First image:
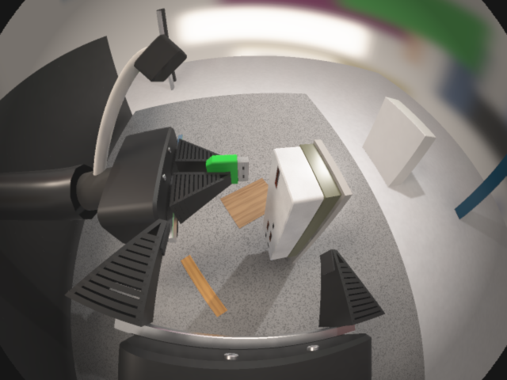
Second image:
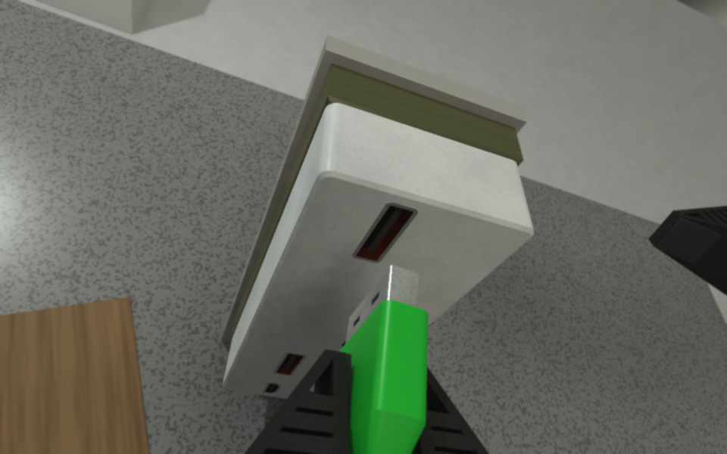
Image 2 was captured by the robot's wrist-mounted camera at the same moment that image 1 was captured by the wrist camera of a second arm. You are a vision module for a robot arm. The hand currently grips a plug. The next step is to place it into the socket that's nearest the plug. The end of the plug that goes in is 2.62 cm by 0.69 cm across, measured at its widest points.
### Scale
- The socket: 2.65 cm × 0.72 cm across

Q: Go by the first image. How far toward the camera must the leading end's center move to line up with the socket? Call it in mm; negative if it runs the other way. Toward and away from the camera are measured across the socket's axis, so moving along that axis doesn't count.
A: -5
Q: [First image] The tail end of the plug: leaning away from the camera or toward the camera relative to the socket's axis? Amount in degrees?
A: away, 3 deg
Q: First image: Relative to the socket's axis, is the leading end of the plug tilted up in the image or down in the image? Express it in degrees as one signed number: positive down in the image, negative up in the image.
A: 5
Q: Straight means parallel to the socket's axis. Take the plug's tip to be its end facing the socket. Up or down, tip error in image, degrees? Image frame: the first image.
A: Down 5°
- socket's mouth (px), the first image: (277, 178)
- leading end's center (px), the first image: (248, 169)
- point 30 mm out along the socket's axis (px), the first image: (246, 182)
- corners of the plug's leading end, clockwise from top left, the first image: (248, 156), (248, 162), (248, 181), (248, 175)
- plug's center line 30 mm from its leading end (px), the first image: (216, 170)
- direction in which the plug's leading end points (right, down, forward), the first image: [1.00, -0.04, 0.07]
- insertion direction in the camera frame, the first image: [0.98, -0.13, 0.12]
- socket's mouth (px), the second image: (382, 235)
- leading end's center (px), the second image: (381, 297)
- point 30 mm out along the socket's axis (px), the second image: (383, 330)
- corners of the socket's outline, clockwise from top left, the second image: (390, 204), (414, 211), (376, 261), (355, 255)
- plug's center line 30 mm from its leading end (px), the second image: (367, 429)
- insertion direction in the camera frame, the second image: [0.03, -0.79, 0.61]
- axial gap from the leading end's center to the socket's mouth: 28 mm
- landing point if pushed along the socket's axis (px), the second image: (381, 207)
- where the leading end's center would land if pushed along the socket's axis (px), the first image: (277, 166)
